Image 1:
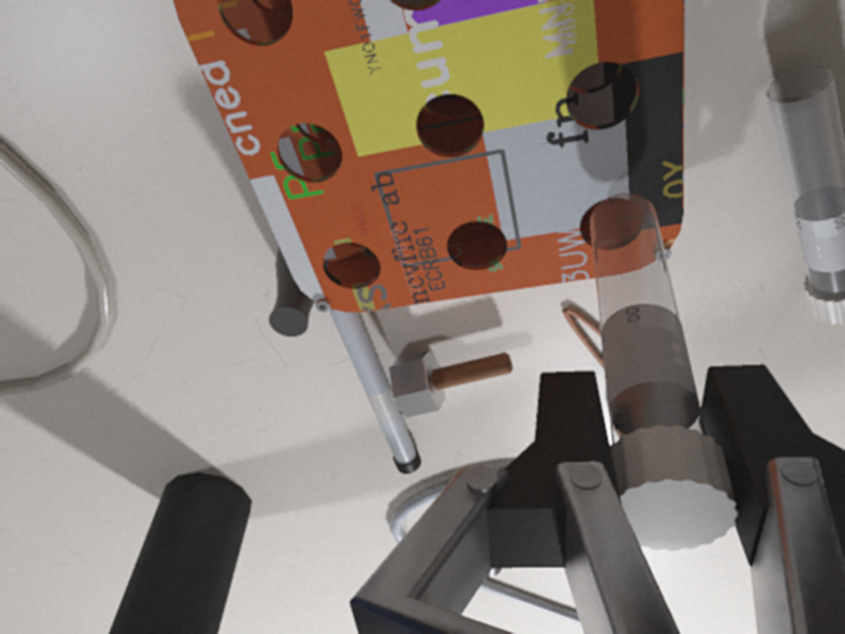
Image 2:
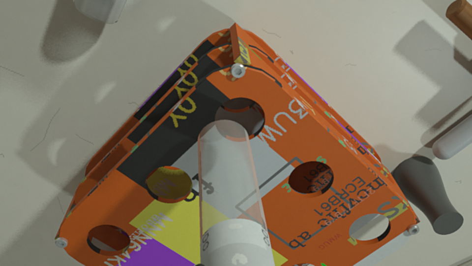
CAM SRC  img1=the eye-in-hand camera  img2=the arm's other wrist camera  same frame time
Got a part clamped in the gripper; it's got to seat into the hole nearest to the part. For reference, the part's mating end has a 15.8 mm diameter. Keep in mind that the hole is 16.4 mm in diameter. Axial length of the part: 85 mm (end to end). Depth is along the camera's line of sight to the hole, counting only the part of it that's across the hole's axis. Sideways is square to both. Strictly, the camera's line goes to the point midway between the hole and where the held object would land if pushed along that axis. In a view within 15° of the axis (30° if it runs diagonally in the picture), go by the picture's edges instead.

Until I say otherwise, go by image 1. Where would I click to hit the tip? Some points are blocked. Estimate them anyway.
(622, 219)
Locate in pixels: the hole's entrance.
(611, 224)
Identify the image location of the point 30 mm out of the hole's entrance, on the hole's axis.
(630, 298)
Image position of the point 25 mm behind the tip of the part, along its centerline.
(632, 281)
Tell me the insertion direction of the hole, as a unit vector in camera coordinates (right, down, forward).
[0.05, -0.66, 0.75]
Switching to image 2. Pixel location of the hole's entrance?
(240, 120)
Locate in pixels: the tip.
(223, 139)
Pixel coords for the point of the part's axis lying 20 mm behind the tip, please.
(227, 181)
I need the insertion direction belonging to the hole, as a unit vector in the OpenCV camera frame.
[-0.05, -0.51, 0.86]
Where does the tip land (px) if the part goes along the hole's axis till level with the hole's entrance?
(222, 128)
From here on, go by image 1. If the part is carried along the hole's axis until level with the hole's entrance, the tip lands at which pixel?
(618, 203)
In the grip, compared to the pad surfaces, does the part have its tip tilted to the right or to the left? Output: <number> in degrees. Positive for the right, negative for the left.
4
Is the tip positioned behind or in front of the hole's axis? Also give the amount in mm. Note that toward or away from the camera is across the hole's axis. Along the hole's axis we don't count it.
In front, 5.7 mm
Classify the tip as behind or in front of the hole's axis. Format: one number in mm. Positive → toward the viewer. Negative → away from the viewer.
5.7
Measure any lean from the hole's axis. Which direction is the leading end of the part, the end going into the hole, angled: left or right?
right
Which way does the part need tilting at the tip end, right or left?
Left
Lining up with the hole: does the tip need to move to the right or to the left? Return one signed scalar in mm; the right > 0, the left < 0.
-3.0
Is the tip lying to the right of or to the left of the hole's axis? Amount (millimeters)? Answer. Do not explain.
Right, 3.0 mm
